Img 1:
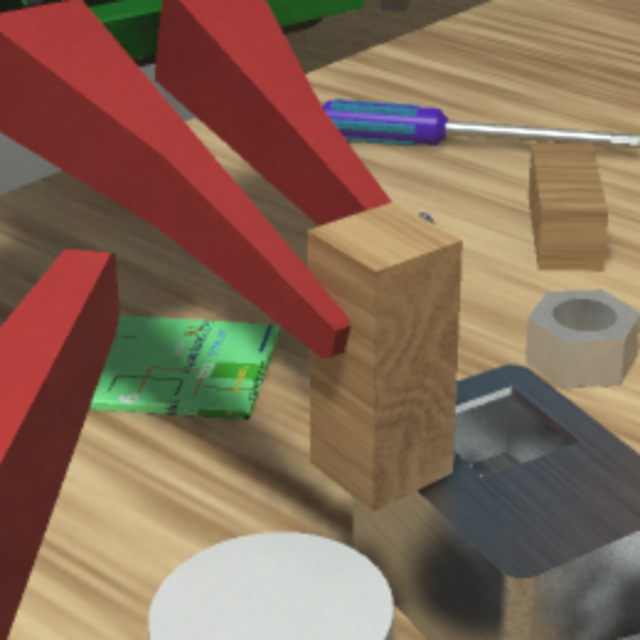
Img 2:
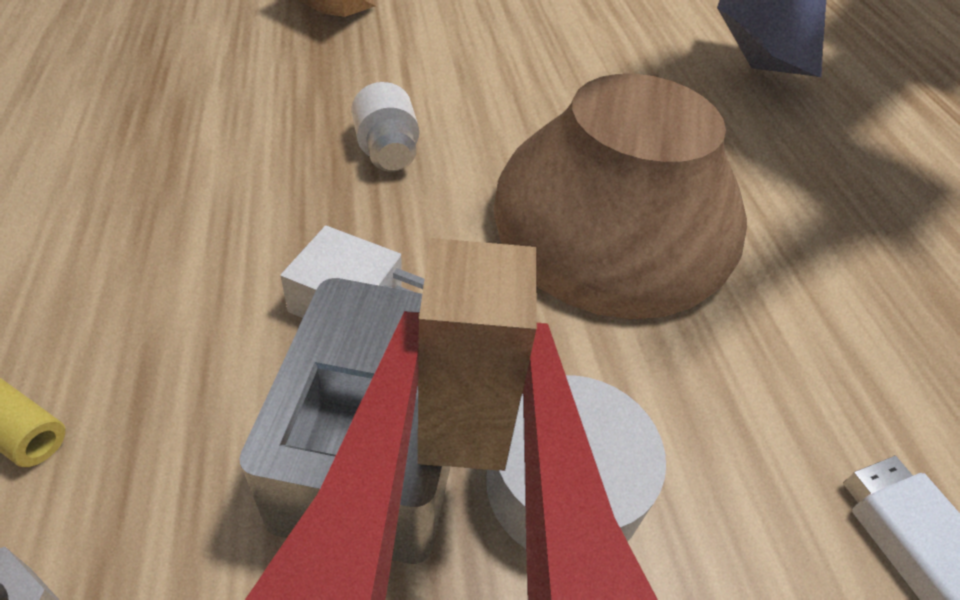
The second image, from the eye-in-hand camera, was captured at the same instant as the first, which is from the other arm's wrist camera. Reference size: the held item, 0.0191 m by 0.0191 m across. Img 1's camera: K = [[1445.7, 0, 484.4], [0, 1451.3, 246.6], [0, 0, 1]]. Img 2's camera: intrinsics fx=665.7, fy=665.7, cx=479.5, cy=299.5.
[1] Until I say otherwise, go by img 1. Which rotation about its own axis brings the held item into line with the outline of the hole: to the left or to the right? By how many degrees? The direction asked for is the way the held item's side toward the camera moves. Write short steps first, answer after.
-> Across its lower end, its midline runs from (341, 486) to (420, 449)
Matched to the hole, that would run from (337, 483) to (424, 452)
So it's rolled about 7° to the right
Answer: Left, 7 deg

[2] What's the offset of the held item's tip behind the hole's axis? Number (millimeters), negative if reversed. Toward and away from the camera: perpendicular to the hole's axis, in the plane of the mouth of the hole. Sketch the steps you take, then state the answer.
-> Img 1: lower end at (381, 467), hole at (498, 430)
Img 2: lower end at (464, 429), hole at (346, 411)
Let g be the gap along the axis, d the offset away from img 1's camera, and s the offset to the right in img 1
s ≈ -22.4 mm
In img 1 it looks -8.1 mm out along the axis: 0.83 g + 0.56 d + 0.03 s = -8.1
In img 2 it looks 25.2 mm across the axis (right is positive): -0.84 d - 0.54 s = 25.2
Solving: g = 1.6 mm, d = -15.6 mm
Answer: -15.6

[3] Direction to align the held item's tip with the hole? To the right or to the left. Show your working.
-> Lower end at (381, 467), hole at (498, 430)
Gap along the axis ≈ 1.6 mm
Pushed straight in, it lands at (381, 474)
Its miss has a component of 115.3 px to the left
Scale that way ≈ 5.16 px/mm
Offset = 115.3 / 5.16 = 22.3 mm
Answer: Right

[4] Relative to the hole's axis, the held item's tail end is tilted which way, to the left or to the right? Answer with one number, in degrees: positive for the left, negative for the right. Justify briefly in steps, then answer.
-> Lower end at (381, 467)
30 mm back along its center line: (383, 329)
If it were straight, that would be at (382, 330)
The difference has a component of 1.3 px to the right
At about 5.6 px/mm, that's 1.3 / 5.6 = 0.2 mm
Its tail end leans asin(0.2 / 30) = 0° that way
Answer: 0
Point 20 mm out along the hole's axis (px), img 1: (502, 343)
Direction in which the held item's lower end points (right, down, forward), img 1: [-0.04, 0.89, 0.46]
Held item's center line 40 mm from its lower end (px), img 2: (476, 314)
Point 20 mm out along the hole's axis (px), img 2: (340, 359)
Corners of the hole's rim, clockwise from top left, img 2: (317, 365), (403, 382), (378, 461), (285, 442)
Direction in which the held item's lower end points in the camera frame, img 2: [-0.08, 0.66, 0.75]
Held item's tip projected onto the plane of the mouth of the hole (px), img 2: (463, 432)
